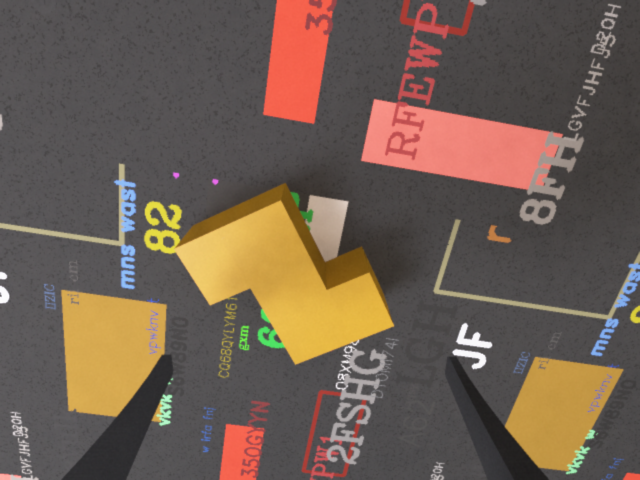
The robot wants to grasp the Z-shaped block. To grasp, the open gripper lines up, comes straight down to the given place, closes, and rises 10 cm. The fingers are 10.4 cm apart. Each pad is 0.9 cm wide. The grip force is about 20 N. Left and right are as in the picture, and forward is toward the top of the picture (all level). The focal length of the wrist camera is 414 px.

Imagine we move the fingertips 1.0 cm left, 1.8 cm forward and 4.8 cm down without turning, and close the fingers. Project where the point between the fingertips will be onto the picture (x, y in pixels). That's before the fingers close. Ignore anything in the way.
[288, 266]

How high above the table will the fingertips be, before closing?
1.1 cm

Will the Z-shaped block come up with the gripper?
Yes

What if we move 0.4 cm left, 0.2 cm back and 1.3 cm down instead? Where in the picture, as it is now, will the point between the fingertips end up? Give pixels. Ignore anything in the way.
[300, 346]

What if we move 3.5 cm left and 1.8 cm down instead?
[227, 336]

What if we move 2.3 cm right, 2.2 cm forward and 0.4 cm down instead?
[372, 307]

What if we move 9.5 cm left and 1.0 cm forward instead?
[52, 343]

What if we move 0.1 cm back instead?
[310, 366]

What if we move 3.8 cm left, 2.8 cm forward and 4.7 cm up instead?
[154, 395]

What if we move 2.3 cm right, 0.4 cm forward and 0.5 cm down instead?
[369, 346]

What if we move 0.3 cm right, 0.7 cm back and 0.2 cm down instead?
[317, 375]
